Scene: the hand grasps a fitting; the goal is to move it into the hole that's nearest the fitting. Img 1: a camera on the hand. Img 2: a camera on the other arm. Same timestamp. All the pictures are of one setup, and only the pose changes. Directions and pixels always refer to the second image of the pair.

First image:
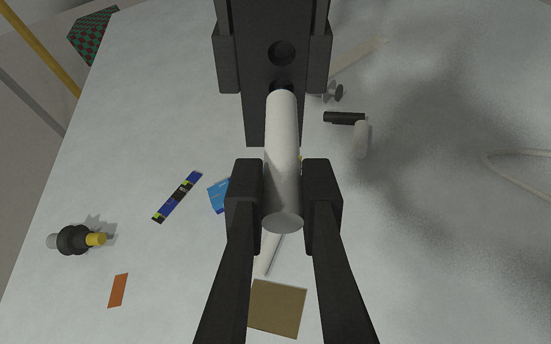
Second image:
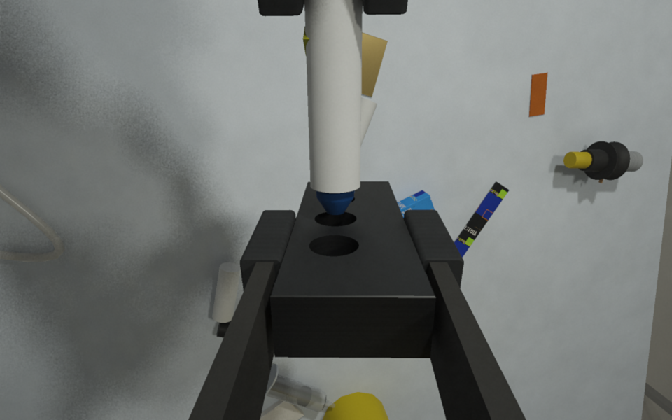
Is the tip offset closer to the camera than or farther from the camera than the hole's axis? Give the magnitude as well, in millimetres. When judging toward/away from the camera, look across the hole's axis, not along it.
0 mm
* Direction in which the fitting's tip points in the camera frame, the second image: [0.01, 0.94, 0.34]

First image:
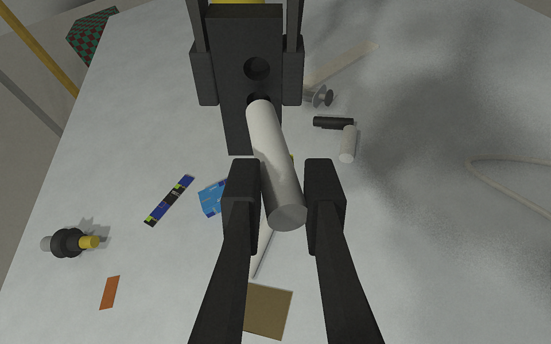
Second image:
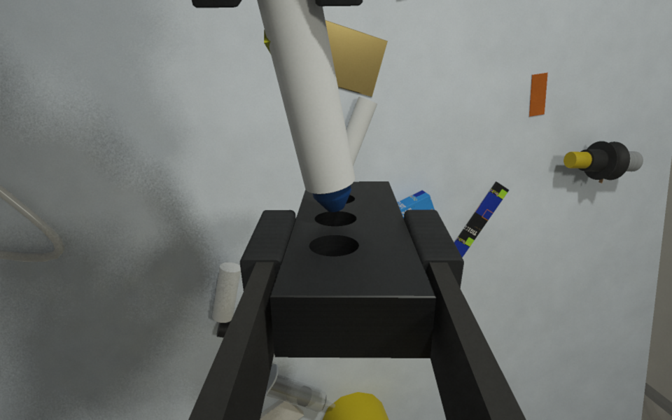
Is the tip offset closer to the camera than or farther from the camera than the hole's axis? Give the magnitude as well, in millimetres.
Closer, 2 mm
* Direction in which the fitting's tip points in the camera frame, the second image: [0.20, 0.88, 0.44]

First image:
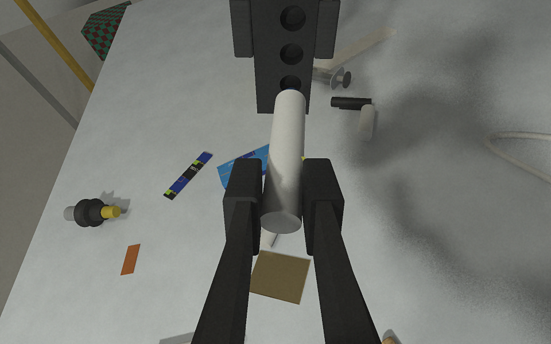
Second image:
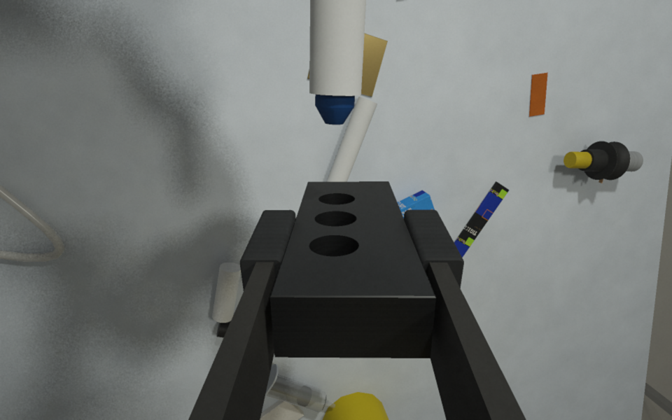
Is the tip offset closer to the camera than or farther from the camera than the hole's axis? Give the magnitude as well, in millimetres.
Farther, 5 mm
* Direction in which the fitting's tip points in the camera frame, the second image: [-0.03, 0.94, 0.34]

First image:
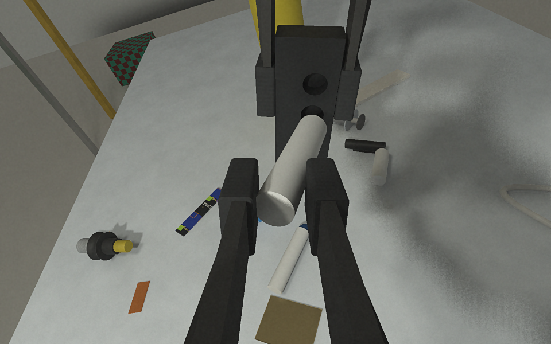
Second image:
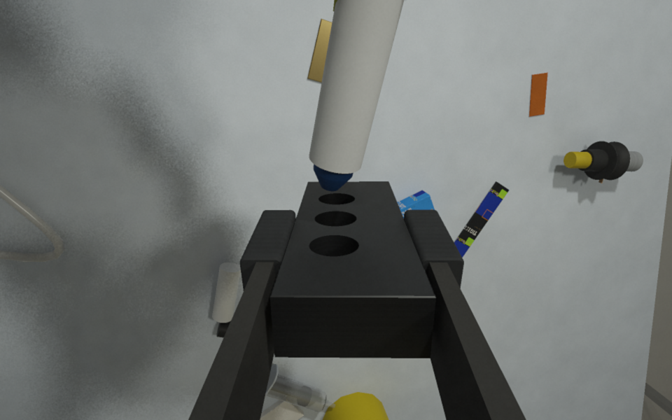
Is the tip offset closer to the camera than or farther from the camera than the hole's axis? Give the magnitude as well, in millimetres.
Closer, 4 mm
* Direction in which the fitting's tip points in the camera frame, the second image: [-0.19, 0.83, 0.53]
